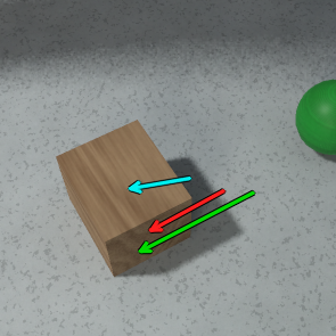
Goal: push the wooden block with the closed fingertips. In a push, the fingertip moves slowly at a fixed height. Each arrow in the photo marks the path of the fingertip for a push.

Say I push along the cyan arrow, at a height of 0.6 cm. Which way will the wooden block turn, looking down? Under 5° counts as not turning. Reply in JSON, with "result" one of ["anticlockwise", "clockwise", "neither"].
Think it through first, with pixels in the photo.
The push goes from (189, 178) to (130, 188).
In the photo, it goes mostly left.
The center of mass is at (125, 198). Projected to the push's height, it's at (128, 212).
The push's line passes above the center of mass.
Pushing left, above the center of mass, turns it counterclockwise.
Answer: {"result": "anticlockwise"}
